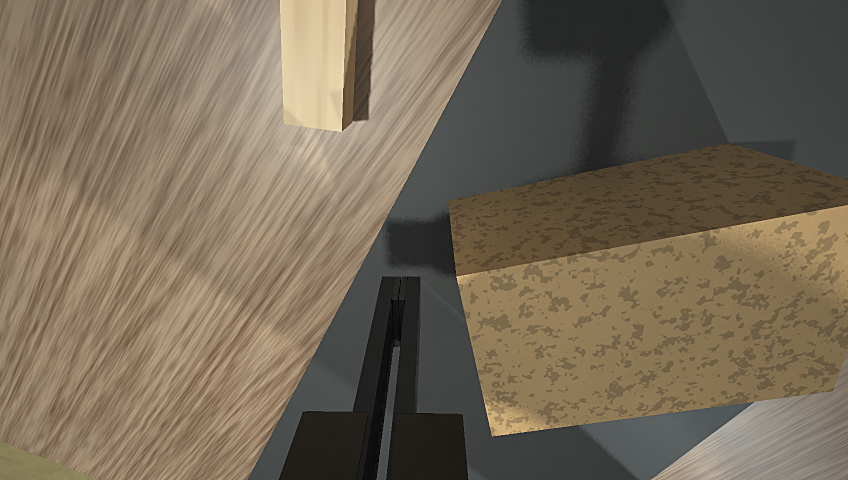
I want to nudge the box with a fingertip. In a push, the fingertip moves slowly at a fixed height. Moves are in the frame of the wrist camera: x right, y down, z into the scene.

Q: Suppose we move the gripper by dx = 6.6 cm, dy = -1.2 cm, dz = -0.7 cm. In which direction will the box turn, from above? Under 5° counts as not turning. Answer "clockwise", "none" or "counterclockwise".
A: clockwise

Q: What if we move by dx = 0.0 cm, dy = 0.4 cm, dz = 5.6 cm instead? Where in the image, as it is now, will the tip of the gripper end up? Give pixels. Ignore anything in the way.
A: [408, 290]

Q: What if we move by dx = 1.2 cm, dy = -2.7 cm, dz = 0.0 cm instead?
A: [433, 228]

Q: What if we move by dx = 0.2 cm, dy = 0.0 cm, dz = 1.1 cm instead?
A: [407, 295]
